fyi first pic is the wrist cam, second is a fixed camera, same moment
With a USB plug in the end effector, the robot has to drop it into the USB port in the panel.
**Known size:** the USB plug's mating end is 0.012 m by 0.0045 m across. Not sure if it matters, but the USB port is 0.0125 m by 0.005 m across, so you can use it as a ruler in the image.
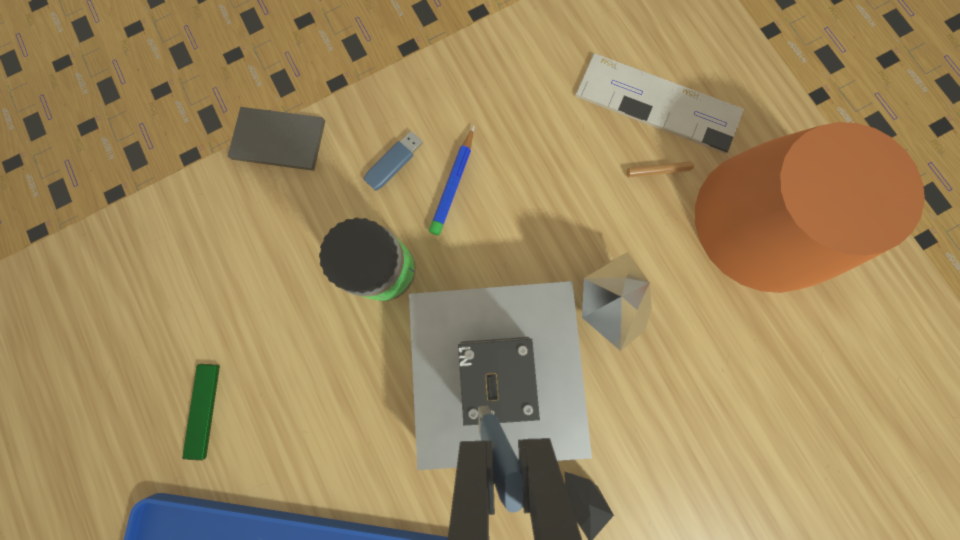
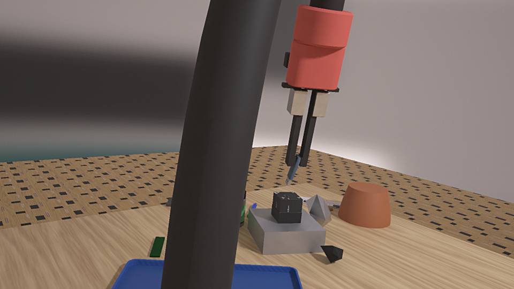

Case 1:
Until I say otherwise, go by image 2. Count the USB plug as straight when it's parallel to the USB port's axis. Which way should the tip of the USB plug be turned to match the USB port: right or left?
Right

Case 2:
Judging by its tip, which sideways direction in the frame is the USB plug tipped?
Left

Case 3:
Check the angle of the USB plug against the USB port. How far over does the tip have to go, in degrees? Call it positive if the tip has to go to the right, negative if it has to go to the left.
+15°

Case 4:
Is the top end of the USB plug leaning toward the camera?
Yes

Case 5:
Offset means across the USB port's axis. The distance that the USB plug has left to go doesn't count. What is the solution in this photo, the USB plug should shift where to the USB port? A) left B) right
B

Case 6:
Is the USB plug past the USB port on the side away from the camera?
No

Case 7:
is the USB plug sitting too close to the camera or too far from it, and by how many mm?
too close to the camera, 11.0 mm

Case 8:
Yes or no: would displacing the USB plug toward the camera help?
No
